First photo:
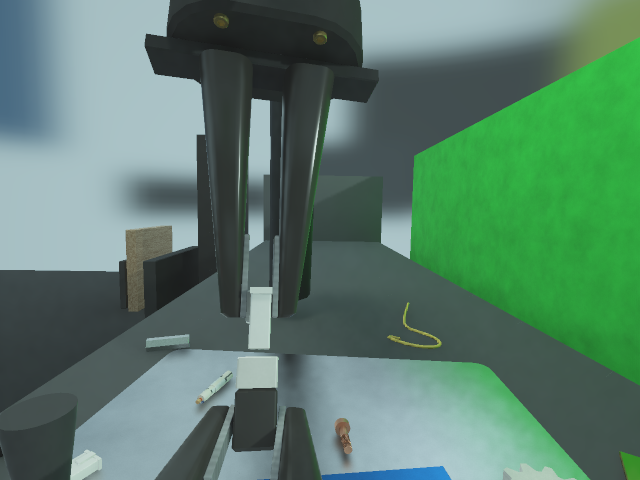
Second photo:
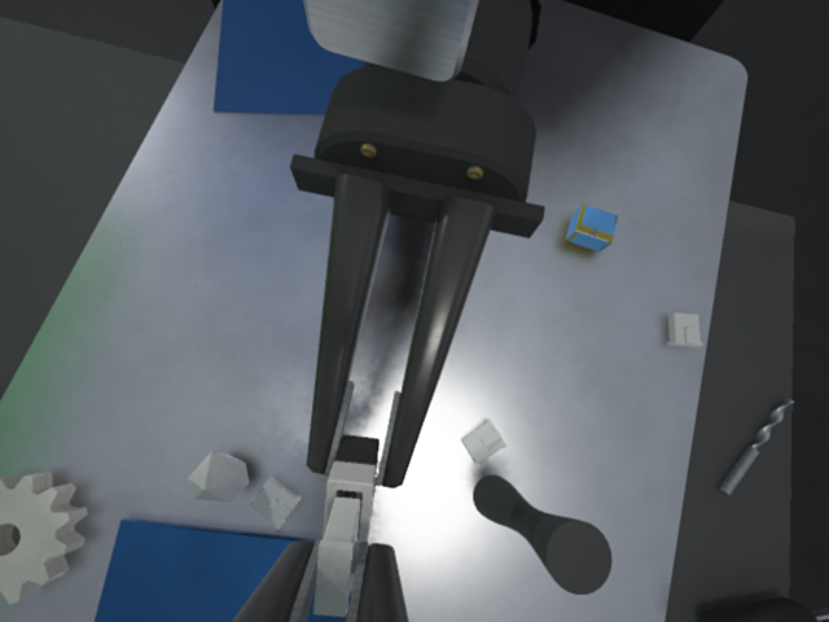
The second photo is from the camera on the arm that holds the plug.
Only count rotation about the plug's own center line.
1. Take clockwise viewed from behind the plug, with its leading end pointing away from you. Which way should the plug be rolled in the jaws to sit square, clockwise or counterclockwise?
counterclockwise
